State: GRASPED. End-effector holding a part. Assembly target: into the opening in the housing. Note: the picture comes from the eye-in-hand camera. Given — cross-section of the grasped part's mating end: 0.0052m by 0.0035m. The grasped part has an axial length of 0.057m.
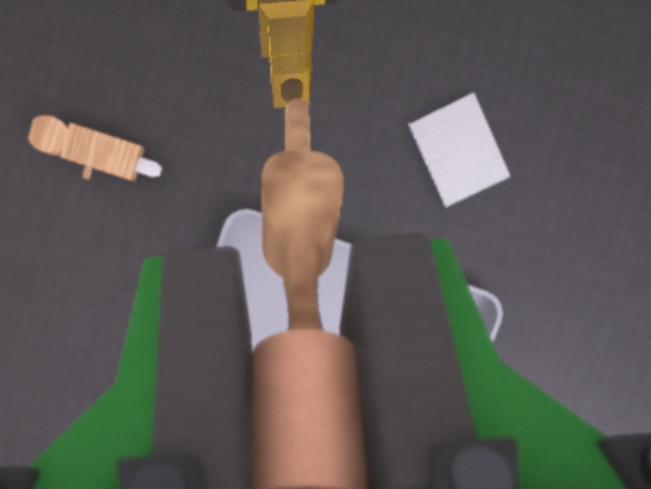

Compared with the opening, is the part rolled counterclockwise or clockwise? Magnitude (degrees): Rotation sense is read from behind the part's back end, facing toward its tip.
3° clockwise

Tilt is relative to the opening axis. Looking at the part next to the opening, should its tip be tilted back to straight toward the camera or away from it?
Its tip should be tilted back toward the camera.

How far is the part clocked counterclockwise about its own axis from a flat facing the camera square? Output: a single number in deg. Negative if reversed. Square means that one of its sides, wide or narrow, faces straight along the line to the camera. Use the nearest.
-4

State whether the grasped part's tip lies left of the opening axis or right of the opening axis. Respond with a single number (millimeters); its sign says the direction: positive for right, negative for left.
0.4

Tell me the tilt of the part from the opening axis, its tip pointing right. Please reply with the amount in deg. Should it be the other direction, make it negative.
2

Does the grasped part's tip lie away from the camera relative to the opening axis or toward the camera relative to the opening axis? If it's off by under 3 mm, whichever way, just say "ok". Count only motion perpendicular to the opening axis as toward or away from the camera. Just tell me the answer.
toward

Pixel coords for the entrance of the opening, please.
(292, 90)

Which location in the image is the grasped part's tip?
(296, 112)

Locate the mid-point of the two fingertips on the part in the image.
(294, 292)

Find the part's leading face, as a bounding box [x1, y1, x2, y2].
[285, 98, 308, 125]

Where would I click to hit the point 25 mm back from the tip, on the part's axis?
(300, 241)

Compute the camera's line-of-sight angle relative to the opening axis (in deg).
46

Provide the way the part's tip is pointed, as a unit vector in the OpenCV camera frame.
[0.02, -0.84, 0.54]

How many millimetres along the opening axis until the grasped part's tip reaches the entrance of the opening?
8.7 mm

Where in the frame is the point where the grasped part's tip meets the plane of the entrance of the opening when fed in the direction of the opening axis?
(292, 69)

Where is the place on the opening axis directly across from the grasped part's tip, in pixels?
(295, 132)
